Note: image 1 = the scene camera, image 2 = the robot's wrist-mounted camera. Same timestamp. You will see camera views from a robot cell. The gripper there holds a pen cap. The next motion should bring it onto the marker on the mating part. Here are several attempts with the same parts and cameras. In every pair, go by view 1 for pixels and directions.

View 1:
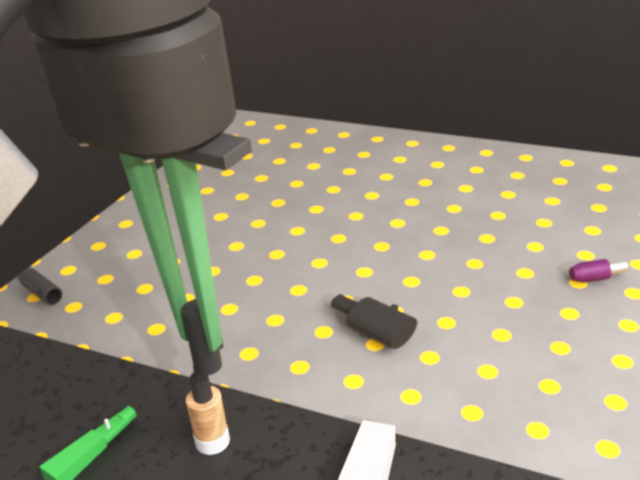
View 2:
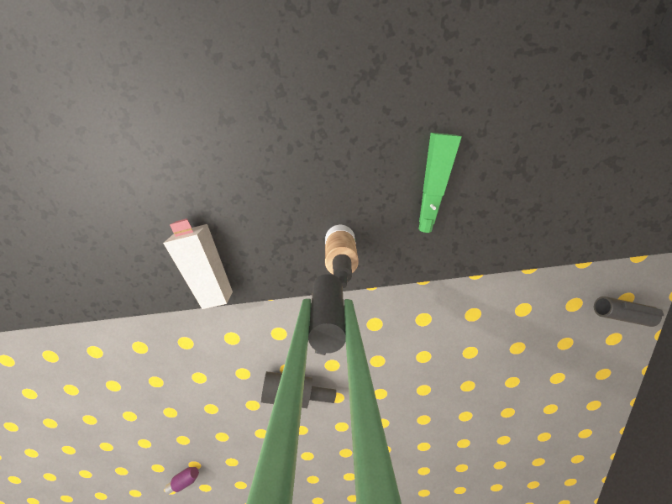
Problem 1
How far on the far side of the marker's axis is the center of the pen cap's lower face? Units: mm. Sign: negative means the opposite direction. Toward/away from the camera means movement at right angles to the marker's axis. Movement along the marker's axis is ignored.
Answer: -5
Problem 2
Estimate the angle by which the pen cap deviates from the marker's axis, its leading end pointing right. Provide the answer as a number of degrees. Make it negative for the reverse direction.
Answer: 0
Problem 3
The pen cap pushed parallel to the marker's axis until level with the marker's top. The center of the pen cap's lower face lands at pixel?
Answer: (208, 366)
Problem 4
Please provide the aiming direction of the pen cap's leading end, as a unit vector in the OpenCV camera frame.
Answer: [0.07, 0.84, 0.54]
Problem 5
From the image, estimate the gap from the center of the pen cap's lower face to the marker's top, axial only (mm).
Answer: 0 mm

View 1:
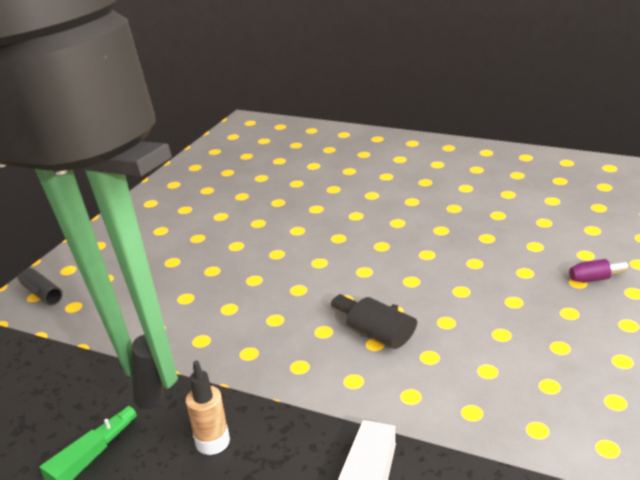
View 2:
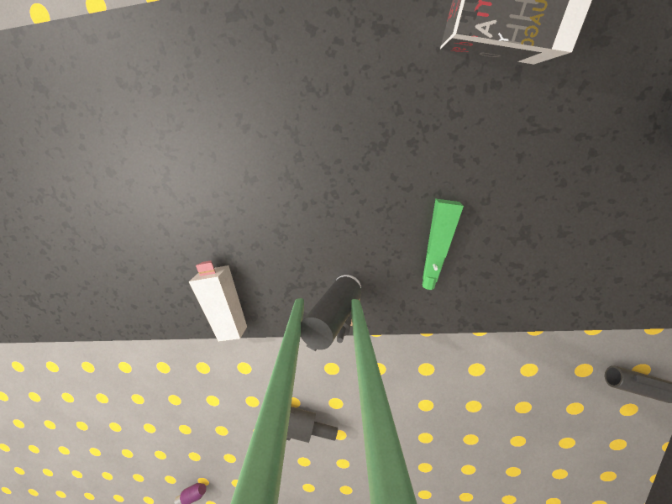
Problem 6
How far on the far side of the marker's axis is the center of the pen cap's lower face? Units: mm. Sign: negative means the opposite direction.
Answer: -18
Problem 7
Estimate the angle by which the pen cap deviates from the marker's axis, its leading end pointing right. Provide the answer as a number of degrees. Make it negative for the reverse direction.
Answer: -9
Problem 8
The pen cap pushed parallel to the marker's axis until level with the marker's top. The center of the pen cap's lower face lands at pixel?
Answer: (149, 400)
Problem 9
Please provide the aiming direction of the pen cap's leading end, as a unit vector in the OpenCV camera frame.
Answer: [-0.15, 0.75, 0.65]
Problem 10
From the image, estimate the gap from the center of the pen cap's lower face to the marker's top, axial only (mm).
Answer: 2 mm

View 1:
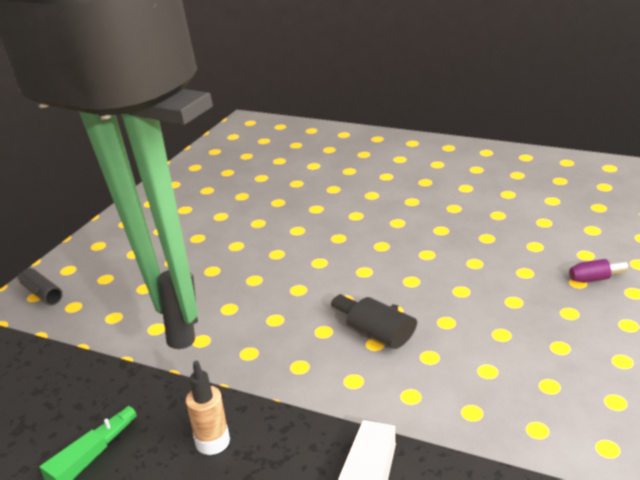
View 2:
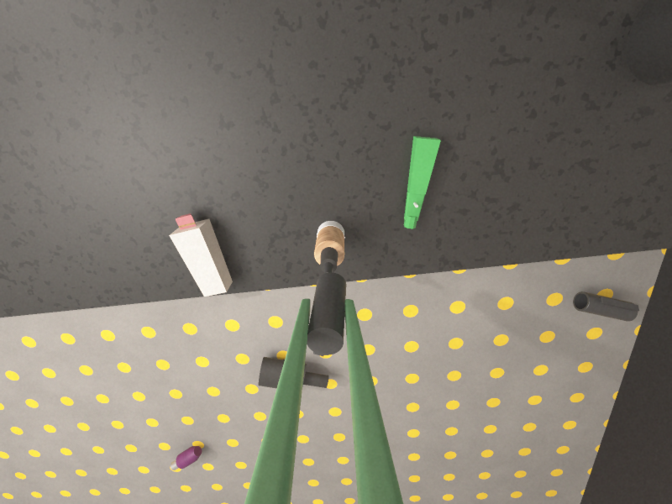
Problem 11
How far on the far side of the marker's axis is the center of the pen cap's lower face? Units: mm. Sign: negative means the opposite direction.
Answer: -1
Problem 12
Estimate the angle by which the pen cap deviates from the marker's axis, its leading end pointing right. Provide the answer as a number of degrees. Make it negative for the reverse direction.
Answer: -5
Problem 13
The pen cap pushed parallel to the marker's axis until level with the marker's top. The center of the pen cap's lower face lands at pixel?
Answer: (186, 366)
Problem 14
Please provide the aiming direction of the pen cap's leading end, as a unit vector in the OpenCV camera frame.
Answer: [0.00, 0.86, 0.51]
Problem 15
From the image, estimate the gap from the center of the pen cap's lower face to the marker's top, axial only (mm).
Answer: 17 mm

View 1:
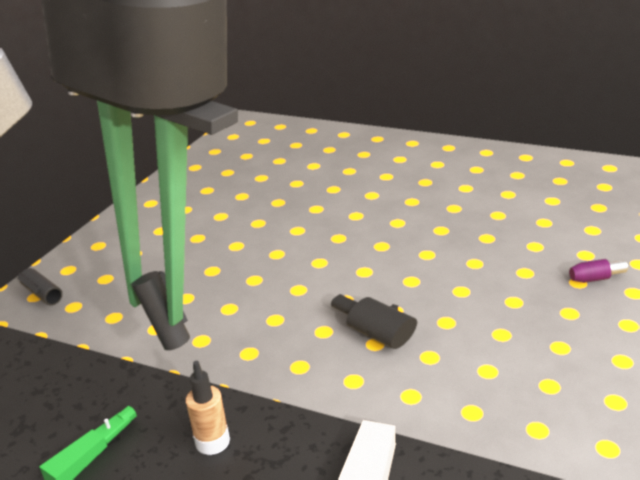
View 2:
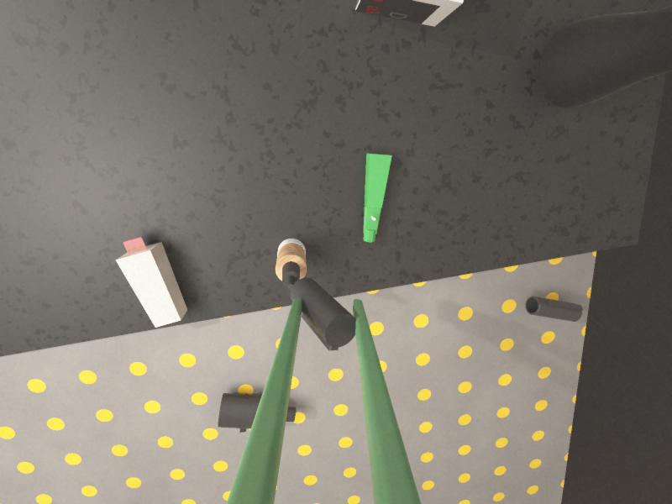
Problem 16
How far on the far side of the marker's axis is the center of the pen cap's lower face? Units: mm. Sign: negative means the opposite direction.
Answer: 3
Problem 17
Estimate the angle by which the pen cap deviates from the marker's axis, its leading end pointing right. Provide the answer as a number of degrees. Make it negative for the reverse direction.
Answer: 13
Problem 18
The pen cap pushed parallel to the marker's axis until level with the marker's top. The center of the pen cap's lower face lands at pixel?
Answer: (181, 362)
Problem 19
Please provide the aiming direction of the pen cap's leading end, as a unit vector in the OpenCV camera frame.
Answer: [0.36, 0.88, 0.32]
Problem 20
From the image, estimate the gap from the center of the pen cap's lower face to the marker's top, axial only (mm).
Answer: 13 mm

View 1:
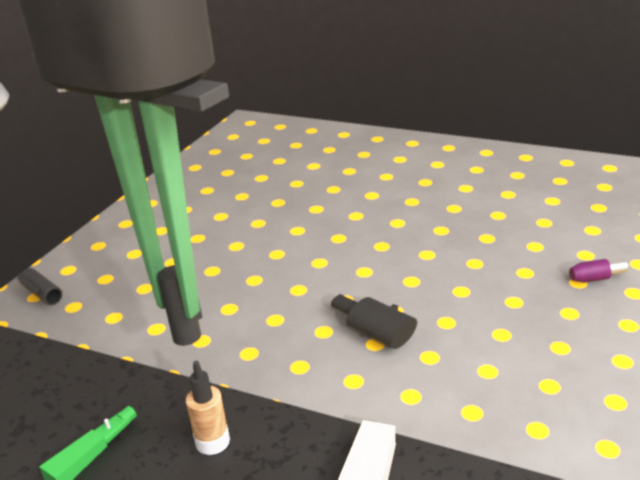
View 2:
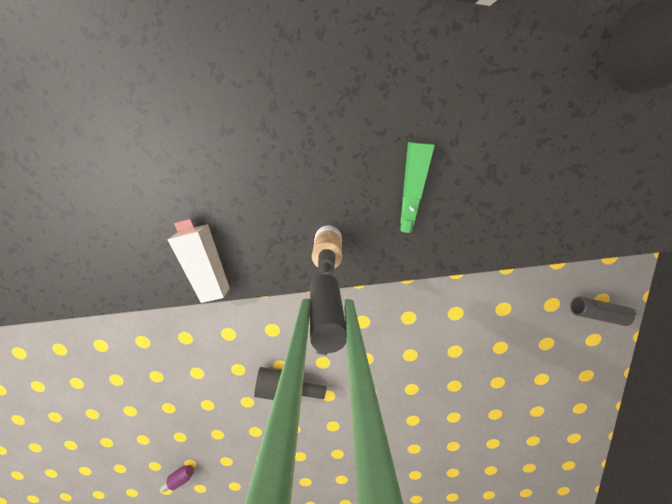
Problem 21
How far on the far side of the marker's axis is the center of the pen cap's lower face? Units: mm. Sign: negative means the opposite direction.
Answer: -1
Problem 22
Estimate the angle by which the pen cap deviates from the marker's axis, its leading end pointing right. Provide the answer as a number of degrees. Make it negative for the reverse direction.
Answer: 1
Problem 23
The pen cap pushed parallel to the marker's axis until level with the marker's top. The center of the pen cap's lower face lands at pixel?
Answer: (193, 364)
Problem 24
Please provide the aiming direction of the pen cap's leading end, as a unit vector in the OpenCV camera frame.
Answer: [0.11, 0.88, 0.45]
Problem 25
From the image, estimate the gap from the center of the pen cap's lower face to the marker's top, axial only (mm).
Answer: 18 mm

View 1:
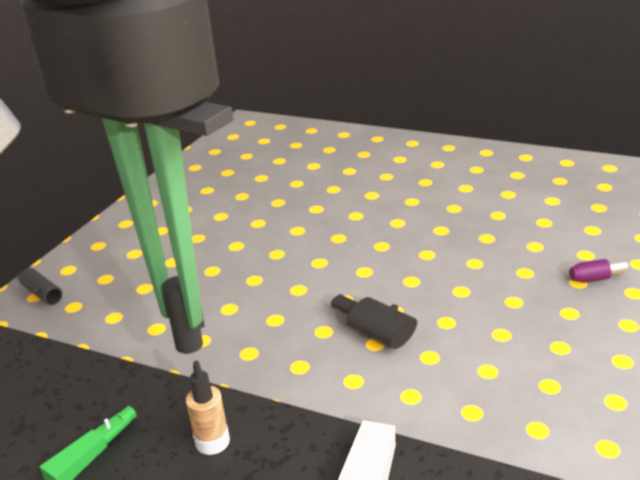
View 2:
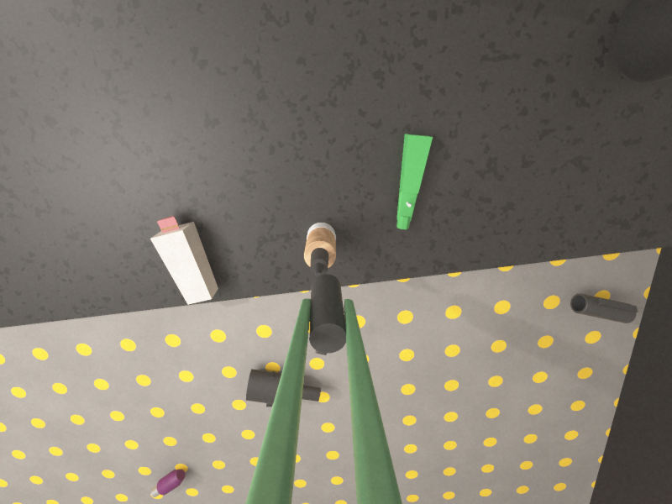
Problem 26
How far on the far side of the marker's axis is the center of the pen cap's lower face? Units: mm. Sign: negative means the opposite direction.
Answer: 4
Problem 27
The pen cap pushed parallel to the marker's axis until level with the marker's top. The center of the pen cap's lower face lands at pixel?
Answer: (192, 358)
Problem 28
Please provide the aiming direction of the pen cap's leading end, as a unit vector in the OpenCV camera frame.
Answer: [0.08, 0.87, 0.49]
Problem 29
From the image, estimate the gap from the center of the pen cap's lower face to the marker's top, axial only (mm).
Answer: 8 mm
